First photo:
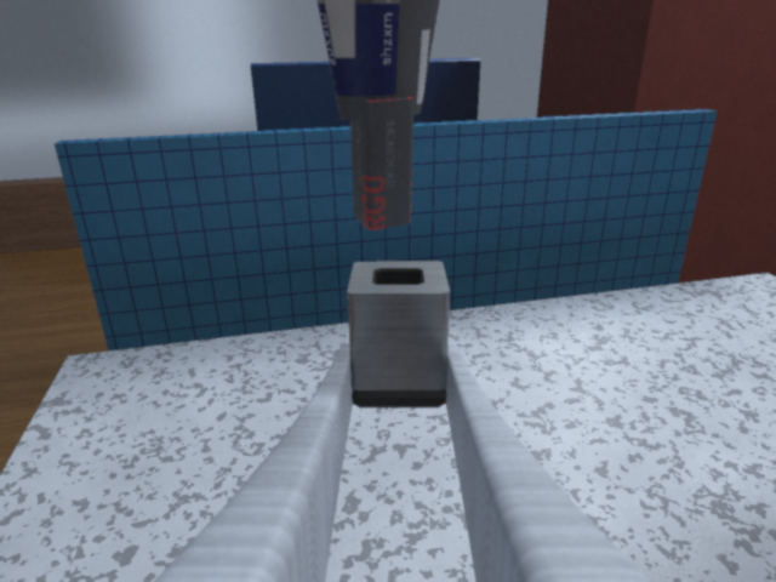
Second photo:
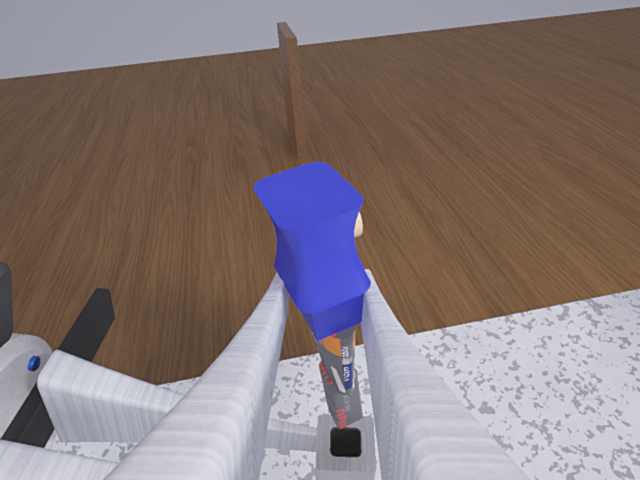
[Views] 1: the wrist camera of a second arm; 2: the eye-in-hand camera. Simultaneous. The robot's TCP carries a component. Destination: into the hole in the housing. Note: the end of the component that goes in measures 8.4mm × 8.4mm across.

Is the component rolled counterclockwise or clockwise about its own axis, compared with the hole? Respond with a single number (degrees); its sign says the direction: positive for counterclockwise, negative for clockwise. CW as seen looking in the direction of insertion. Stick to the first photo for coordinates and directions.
26

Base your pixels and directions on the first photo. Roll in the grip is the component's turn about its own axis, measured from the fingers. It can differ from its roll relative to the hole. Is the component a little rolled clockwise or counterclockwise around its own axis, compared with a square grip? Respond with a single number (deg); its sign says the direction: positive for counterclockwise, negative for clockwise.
24

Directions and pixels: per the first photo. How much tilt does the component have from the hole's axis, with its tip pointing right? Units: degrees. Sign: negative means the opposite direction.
-1

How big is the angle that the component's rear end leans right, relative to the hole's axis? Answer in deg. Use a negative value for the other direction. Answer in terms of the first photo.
1

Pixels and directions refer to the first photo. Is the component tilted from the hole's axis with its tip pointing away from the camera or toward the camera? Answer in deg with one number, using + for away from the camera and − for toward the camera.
8

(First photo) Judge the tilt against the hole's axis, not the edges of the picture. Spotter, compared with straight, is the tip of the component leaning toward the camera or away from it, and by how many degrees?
Away from the camera, 8°

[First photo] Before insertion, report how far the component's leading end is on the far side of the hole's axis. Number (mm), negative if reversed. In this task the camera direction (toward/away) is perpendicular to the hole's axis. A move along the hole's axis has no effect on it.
-0.4
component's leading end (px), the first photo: (382, 219)
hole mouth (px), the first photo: (398, 276)
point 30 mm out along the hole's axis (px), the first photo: (397, 106)
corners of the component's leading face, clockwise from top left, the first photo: (353, 215), (392, 208), (411, 223), (370, 231)
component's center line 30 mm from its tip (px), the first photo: (380, 34)
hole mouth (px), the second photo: (345, 441)
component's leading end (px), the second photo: (345, 412)
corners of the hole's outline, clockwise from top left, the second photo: (331, 427), (359, 429), (360, 456), (331, 455)
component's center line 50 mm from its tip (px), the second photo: (323, 290)
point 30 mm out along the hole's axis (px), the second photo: (350, 381)
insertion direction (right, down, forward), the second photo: [-0.01, 0.80, 0.60]
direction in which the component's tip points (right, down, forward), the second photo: [0.13, 0.79, 0.60]
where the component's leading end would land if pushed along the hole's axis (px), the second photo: (344, 432)
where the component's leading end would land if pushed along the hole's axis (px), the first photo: (382, 277)

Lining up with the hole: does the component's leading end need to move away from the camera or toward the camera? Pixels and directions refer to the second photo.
toward

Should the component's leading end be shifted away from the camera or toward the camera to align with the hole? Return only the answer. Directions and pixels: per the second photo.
toward

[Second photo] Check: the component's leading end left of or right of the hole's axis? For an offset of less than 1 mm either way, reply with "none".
none

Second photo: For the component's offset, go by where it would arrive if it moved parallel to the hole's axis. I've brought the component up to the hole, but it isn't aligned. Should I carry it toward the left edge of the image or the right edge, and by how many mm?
The right edge, 0.7 mm
